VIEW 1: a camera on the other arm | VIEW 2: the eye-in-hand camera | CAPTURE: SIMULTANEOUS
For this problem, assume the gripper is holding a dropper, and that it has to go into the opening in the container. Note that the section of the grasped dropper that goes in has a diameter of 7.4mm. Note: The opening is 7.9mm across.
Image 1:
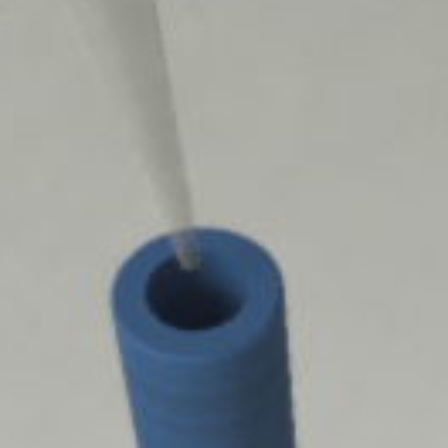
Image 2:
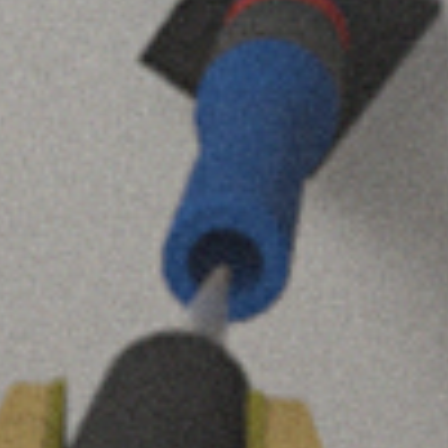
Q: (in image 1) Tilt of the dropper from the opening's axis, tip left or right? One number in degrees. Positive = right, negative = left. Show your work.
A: Tip at [191, 262]
20 mm back along its center line: [134, 71]
If it were straight, that would be at [165, 72]
The difference has a component of 30.8 px left
At about 15.07 px/mm, that's 30.8 / 15.07 = 2.0 mm
Its back end leans asin(2.0 / 20) = 6° that way, so its tip points right
Answer: 6
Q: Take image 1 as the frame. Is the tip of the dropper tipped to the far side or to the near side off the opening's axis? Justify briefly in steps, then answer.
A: If it were straight, the dropper would be seen about 40° from end-on
It's seen about 42° from end-on
Its back end leans 42 - 40 = 2° to the far side, so its tip points to the near side
Answer: Near side
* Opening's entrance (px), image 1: [196, 290]
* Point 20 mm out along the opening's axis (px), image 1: [172, 107]
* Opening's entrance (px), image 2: [225, 264]
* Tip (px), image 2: [222, 274]
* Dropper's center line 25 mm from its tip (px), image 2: [198, 342]
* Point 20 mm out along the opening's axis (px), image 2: [205, 337]
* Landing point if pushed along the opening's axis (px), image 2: [225, 263]
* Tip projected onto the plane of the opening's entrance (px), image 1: [194, 289]
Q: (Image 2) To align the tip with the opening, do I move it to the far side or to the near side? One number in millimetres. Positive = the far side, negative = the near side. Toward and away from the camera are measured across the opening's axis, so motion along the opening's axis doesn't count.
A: 0.2
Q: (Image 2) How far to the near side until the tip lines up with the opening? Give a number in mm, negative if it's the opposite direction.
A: -0.2
